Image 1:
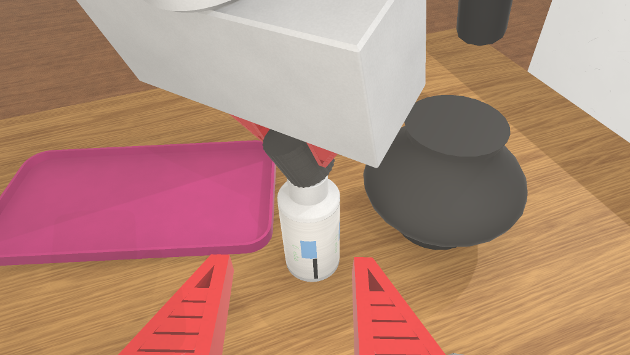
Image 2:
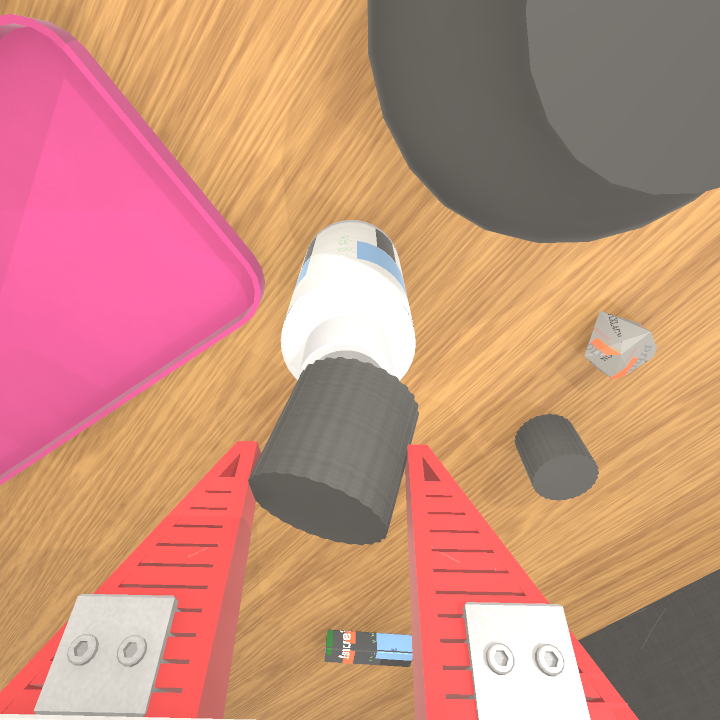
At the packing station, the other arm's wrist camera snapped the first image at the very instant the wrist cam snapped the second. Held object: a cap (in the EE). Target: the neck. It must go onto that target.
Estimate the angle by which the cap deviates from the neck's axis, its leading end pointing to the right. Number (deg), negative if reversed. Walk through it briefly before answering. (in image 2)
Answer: Leading end at [357, 399]
30 mm back along its center line: [317, 506]
If it were straight, that would be at [357, 486]
The difference has a component of 39.7 px to the left
At about 4.7 px/mm, that's 39.7 / 4.7 = 8.4 mm
Its rear end leans asin(8.4 / 30) = 16° that way, so its leading end points to the right
Answer: 16

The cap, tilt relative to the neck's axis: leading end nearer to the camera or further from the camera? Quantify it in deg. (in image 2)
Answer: Nearer, 19°

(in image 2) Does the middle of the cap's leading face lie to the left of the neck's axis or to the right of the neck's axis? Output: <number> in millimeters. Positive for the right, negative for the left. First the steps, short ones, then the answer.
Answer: Leading end at [357, 399], neck at [346, 384]
Gap along the axis ≈ 7.3 mm
Pushed straight on, it lands at [358, 383]
Its miss has a component of 11.6 px to the right
Scale that way ≈ 3.64 px/mm
Offset = 11.6 / 3.64 = 3.2 mm
Answer: 3.2
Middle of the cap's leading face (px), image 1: [311, 166]
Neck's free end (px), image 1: [307, 173]
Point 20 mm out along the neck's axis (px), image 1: [305, 149]
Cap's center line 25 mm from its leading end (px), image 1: [292, 140]
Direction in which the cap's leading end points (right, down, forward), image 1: [0.43, 0.57, 0.69]
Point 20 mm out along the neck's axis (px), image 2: [344, 432]
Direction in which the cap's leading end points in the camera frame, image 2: [0.29, -0.73, 0.62]
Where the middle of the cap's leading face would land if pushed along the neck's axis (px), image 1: [311, 174]

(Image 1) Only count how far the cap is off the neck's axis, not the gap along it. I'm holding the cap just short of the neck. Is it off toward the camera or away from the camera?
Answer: It's off toward the camera.

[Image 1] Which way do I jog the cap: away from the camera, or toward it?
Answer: away
